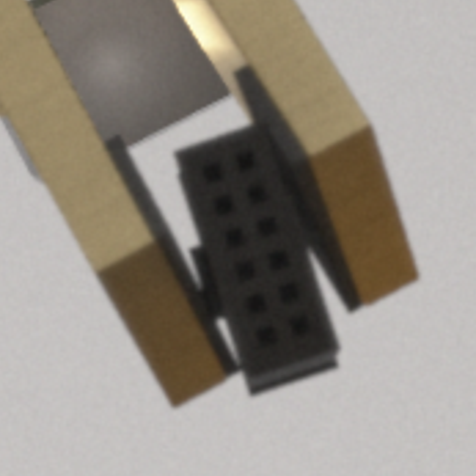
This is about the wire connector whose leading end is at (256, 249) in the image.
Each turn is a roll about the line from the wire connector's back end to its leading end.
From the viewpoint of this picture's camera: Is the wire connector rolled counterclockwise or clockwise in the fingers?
clockwise

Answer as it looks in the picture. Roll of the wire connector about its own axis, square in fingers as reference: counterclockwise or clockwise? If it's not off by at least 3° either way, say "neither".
clockwise

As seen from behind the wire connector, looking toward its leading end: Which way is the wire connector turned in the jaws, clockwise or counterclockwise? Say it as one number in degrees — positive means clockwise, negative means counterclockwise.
-9

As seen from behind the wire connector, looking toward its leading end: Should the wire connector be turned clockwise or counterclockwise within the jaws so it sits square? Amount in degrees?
9° clockwise
